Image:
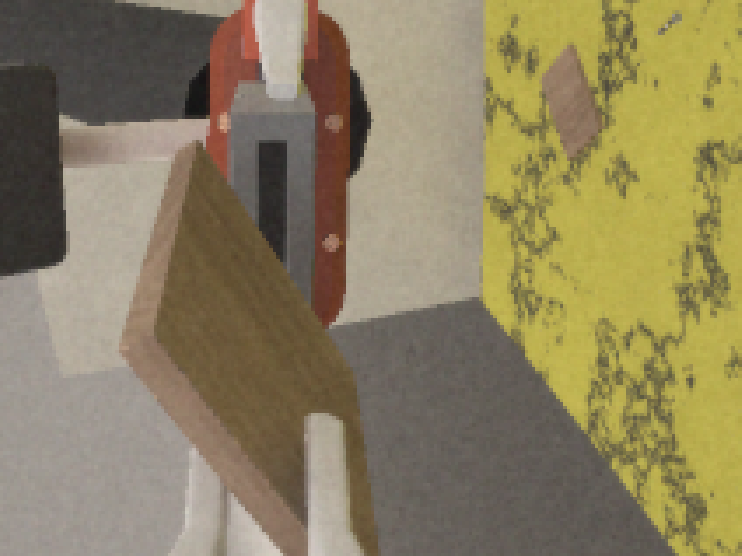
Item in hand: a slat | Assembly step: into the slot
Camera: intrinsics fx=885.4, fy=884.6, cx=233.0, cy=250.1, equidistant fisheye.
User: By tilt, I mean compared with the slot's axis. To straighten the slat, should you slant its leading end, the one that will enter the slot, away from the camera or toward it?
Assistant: away

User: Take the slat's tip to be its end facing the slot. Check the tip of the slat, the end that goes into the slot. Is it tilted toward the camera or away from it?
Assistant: Toward the camera

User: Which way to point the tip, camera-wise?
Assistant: Away from the camera.

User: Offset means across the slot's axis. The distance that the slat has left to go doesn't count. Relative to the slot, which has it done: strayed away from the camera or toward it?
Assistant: toward

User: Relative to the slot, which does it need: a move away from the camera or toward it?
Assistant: away

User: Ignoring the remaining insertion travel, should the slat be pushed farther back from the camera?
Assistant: Yes.

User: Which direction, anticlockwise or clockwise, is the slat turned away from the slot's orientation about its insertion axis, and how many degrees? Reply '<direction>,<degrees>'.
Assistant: anticlockwise,31

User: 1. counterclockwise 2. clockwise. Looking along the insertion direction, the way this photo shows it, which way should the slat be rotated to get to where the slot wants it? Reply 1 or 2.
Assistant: 2

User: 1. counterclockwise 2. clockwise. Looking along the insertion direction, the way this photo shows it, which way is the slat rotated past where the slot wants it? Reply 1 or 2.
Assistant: 1

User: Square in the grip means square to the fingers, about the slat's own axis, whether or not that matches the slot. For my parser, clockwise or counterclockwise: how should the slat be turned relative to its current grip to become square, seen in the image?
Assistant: clockwise

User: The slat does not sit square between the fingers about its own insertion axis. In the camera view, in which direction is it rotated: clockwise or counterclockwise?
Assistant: Counterclockwise

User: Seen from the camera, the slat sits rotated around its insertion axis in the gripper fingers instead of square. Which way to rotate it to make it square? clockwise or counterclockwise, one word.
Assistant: clockwise
